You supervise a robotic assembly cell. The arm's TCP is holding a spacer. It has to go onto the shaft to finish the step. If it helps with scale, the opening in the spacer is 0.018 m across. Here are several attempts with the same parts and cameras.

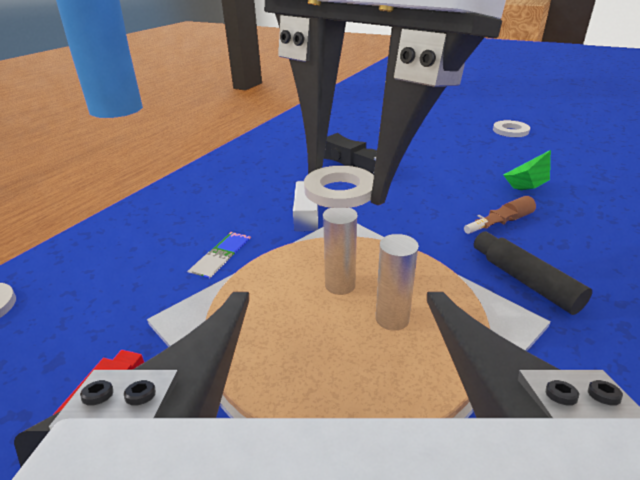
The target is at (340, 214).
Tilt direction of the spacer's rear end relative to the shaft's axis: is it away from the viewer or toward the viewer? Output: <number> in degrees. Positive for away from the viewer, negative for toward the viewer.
0.0

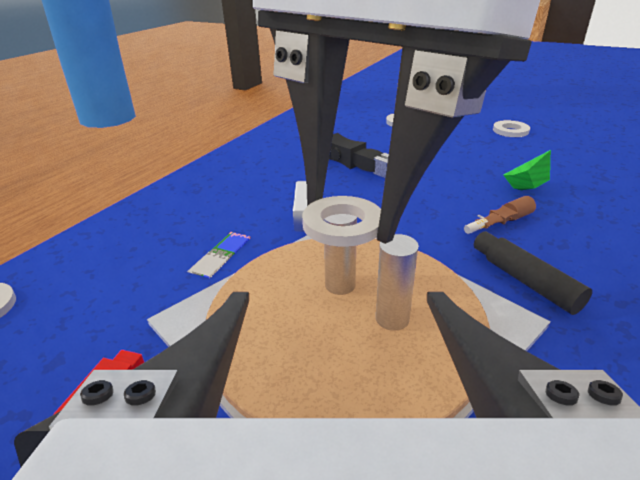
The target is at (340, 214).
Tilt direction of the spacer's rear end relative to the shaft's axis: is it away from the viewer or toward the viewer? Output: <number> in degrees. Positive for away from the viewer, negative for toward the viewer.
1.2

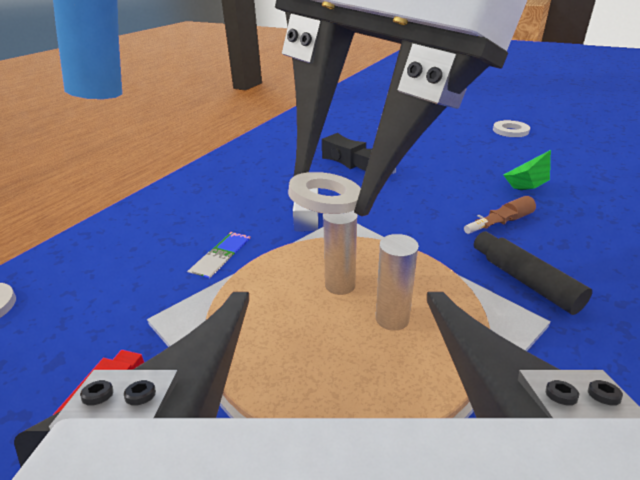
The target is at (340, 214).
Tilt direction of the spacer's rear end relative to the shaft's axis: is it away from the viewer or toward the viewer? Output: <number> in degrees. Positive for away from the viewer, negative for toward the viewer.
3.4

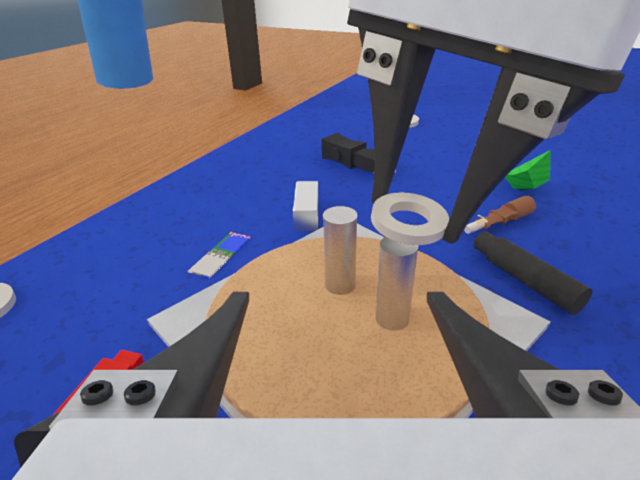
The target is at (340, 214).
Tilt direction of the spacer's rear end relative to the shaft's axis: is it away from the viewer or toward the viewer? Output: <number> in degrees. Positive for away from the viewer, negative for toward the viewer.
-3.3

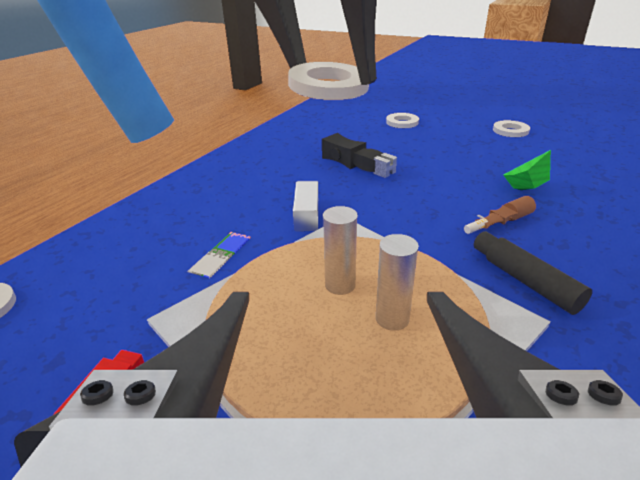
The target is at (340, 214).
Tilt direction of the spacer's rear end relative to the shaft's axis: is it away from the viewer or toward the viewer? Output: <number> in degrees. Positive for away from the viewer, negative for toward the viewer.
-3.3

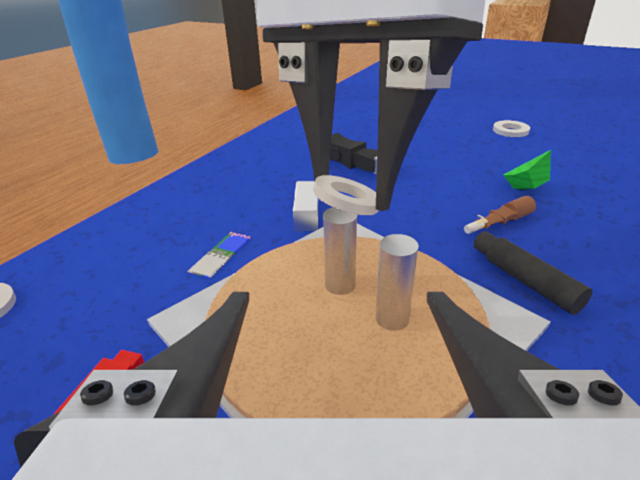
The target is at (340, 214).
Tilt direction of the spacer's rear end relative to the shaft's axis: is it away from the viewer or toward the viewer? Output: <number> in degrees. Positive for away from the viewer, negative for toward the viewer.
8.7
